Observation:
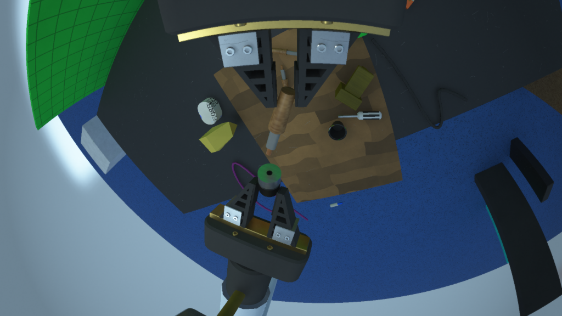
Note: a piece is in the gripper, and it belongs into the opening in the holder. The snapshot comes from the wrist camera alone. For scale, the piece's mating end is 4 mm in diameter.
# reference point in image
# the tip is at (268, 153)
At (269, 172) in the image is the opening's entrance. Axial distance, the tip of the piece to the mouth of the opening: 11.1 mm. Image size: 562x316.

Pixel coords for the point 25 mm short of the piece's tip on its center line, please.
(275, 130)
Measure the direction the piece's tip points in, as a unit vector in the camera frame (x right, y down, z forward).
[-0.24, 0.58, 0.78]
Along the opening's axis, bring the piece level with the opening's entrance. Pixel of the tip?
(268, 162)
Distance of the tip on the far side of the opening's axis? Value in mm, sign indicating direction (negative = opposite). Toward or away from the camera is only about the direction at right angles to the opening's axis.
9.8
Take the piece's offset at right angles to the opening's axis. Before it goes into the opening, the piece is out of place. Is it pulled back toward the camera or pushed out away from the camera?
Pushed out
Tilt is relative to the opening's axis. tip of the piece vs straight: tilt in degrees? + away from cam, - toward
+2°
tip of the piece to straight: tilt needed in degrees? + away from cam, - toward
-2°
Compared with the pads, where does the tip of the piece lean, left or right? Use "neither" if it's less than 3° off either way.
Left
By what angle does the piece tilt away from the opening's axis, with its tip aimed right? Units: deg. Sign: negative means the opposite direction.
-10
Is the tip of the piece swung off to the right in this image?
No.
